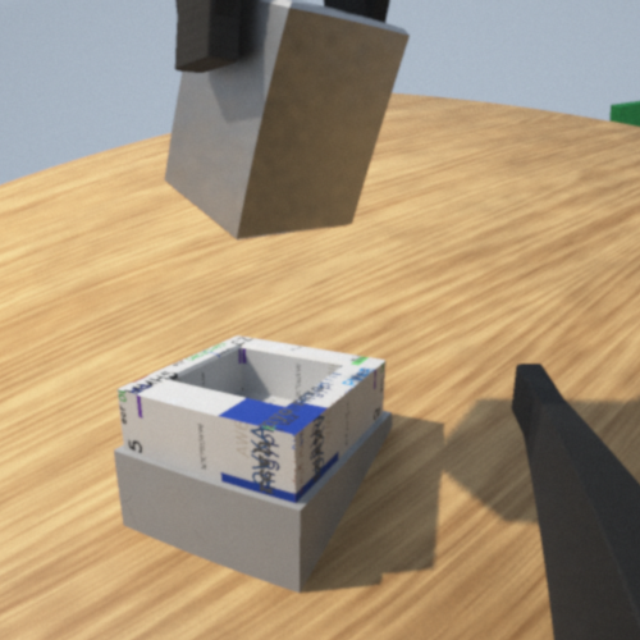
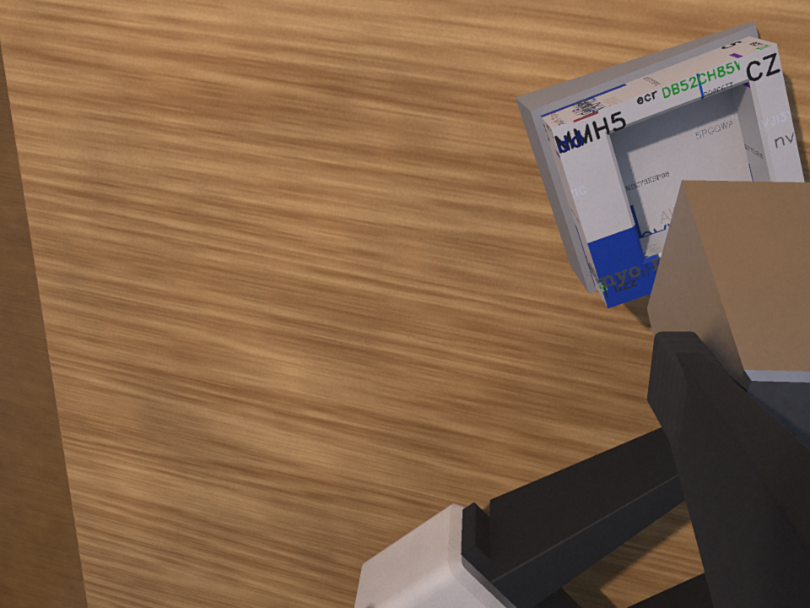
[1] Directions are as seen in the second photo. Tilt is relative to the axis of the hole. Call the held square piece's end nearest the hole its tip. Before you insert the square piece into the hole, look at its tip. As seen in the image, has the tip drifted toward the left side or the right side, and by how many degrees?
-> The right side, 3 degrees

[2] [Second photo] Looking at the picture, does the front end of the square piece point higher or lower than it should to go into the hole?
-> higher

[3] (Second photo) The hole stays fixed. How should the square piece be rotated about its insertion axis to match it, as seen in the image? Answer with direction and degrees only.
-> counterclockwise 21 degrees

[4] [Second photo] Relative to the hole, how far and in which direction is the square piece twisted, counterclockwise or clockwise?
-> It's twisted 21° clockwise.

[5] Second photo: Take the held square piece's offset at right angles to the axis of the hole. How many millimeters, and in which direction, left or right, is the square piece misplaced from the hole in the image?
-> 4.0 mm, left

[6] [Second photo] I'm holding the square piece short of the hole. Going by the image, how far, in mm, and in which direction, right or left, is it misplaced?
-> 4.0 mm, left

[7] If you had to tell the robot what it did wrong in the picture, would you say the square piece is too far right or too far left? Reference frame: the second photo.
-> I'd say it's too far left.

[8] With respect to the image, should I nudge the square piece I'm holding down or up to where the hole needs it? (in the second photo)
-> up

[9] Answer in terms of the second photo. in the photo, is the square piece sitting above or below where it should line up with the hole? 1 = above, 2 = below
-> 2

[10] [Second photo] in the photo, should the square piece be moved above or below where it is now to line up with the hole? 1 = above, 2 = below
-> 1
